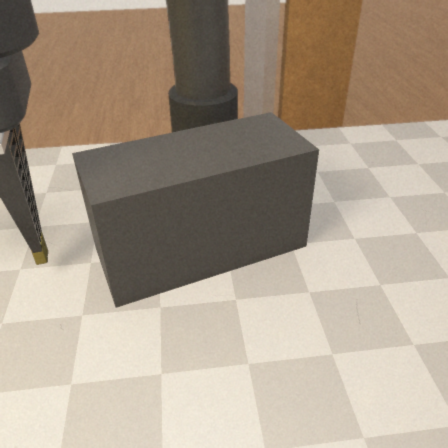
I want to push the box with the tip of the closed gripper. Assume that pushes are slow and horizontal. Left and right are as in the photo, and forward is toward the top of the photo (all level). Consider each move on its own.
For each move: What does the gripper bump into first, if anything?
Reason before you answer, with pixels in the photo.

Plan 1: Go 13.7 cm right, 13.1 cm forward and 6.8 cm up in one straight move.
Path of the gripper's tip: (42, 257) to (226, 97)
Height above the table: 1.5 cm to 8.3 cm
After 3.7 cm, a finger hits the box at (73, 154).
Answer: The box

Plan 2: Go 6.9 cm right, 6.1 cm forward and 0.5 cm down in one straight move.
Path of the gripper's tip: (42, 257) to (148, 213)
Height above the table: 1.5 cm to 1.0 cm
After 3.3 cm, a finger hits the box at (72, 153).
Answer: The box

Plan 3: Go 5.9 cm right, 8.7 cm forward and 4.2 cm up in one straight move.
Path of the gripper's tip: (42, 257) to (133, 148)
Height above the table: 1.5 cm to 5.8 cm
After 4.5 cm, a finger hits the box at (72, 153).
Answer: The box
